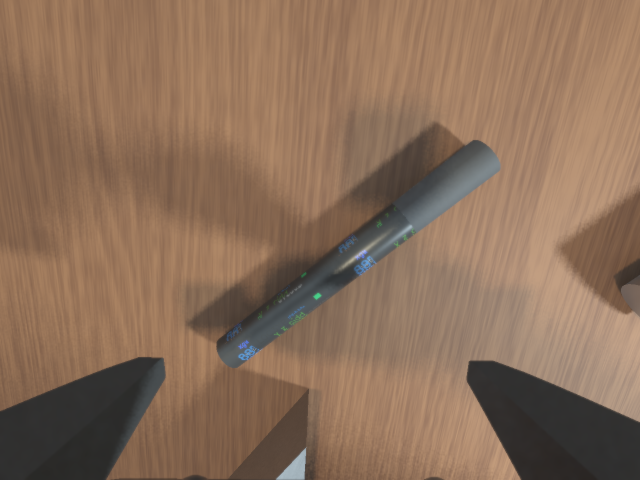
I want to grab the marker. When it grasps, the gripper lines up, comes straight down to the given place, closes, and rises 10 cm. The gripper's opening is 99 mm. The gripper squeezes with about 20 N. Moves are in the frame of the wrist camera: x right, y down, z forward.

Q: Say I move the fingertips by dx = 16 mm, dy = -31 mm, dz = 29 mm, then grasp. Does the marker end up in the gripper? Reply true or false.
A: false

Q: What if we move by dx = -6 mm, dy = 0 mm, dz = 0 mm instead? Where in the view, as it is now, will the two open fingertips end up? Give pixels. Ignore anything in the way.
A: [147, 366] and [450, 369]
